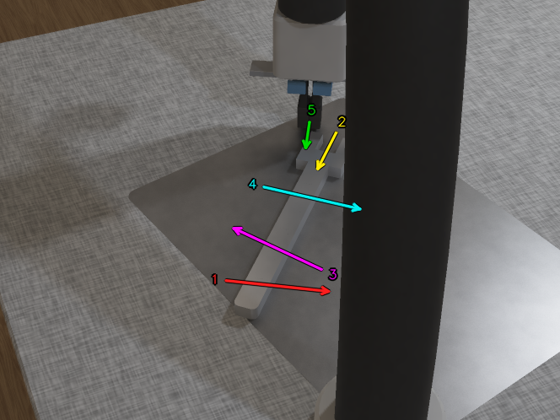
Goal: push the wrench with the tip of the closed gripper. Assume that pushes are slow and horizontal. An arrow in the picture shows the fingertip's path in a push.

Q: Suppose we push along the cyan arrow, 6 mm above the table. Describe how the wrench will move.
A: It slides, and turns clockwise by about 30° (seen from above).
